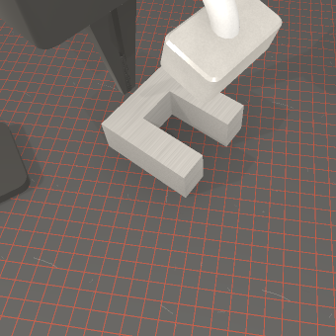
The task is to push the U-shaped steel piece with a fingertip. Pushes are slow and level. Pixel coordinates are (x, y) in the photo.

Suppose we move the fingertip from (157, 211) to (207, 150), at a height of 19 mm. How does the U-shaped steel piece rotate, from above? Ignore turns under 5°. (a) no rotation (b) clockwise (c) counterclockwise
c

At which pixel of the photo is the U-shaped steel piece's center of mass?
(170, 123)

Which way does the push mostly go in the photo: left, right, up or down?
up
